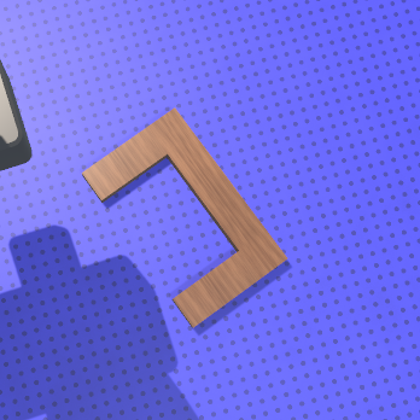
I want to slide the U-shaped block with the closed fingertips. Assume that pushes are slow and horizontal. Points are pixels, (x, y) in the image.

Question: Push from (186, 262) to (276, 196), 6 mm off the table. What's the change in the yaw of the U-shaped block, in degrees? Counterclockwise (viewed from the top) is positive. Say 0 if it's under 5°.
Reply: 32
